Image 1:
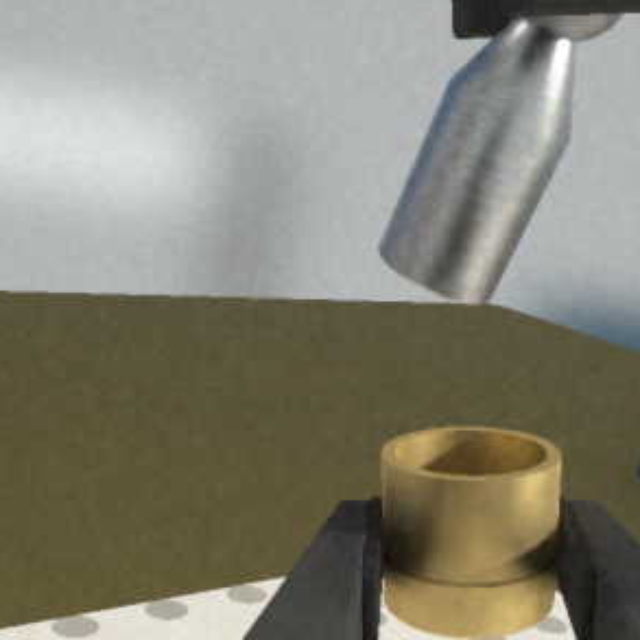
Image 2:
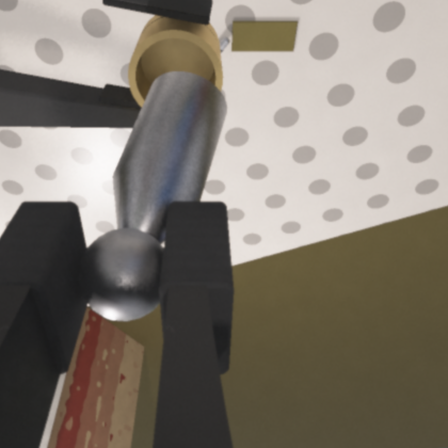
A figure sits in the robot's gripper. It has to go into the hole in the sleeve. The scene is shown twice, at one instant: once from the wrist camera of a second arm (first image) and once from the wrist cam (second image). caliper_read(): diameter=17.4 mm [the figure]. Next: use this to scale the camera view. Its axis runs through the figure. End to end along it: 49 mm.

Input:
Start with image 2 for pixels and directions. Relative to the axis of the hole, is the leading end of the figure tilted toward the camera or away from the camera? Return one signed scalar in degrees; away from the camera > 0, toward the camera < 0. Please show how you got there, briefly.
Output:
Leading end at (189, 101)
30 mm back along its center line: (146, 218)
If it were straight, that would be at (184, 178)
The difference has a component of 53.9 px away from the camera
At about 4.57 px/mm, that's 53.9 / 4.57 = 11.8 mm
Its back end leans asin(11.8 / 30) = 23° that way, so its leading end points toward the camera
Answer: -23
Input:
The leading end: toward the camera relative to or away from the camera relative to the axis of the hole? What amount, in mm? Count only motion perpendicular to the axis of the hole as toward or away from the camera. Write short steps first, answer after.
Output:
Image 2: leading end at (189, 101), hole at (175, 79)
Image 1: leading end at (433, 274), hole at (471, 451)
Let g be the gap along the axis, d the offset away from image 2's camera, and s the offset to the right in image 2
s ≈ 3.8 mm
In image 2 it looks 4.1 mm out along the axis: 0.37 g + 0.93 d - 0.04 s = 4.1
In image 1 it looks 24.6 mm out along the axis: 0.95 g + 0.03 d + 0.29 s = 24.6
Solving: g = 24.9 mm, d = -5.3 mm
Answer: Toward, 5.3 mm
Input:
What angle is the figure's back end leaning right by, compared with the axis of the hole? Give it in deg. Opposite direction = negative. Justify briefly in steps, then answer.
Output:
Leading end at (189, 101)
30 mm back along its center line: (146, 218)
If it were straight, that would be at (184, 178)
The difference has a component of 35.2 px left
At about 5.79 px/mm, that's 35.2 / 5.79 = 6.1 mm
Its back end leans asin(6.1 / 30) = 12° that way, so its leading end points right
Answer: -12
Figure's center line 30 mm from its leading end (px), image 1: (532, 62)
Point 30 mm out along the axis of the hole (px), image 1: (475, 238)
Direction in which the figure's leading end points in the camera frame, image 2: [0.25, -0.84, 0.49]
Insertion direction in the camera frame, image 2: [0.00, -0.61, 0.79]
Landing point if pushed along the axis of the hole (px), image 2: (191, 62)
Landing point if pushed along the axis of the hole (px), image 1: (432, 444)
